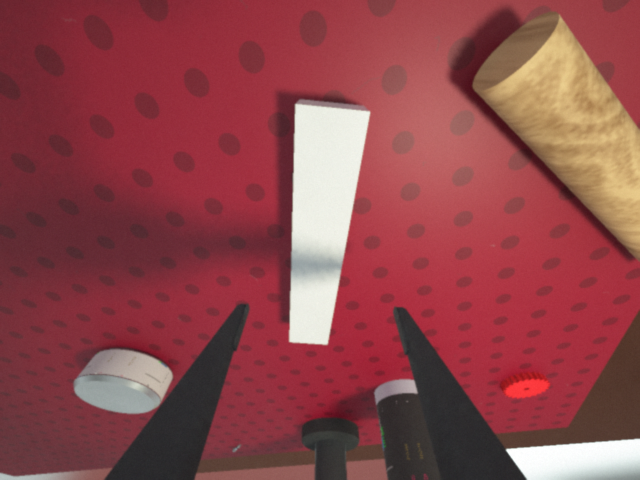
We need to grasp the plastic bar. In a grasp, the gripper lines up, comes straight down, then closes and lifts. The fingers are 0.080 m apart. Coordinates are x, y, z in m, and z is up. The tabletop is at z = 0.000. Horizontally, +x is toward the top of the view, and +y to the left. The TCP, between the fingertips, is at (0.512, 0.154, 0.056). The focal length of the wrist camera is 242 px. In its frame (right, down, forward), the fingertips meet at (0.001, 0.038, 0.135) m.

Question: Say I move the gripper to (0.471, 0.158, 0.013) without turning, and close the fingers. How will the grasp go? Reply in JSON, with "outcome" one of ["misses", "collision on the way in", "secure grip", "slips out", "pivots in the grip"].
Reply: {"outcome": "secure grip"}

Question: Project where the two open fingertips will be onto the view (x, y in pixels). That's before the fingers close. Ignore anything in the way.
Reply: (267, 296) and (367, 298)

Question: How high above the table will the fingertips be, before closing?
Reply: 0.013 m

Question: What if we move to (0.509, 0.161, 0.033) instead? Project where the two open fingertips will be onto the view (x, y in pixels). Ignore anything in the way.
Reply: (248, 280) and (373, 283)

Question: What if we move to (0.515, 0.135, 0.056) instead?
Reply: (283, 303) and (430, 305)

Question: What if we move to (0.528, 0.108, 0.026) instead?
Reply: (332, 249) and (462, 252)

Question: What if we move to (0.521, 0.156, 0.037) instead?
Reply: (252, 269) and (385, 272)
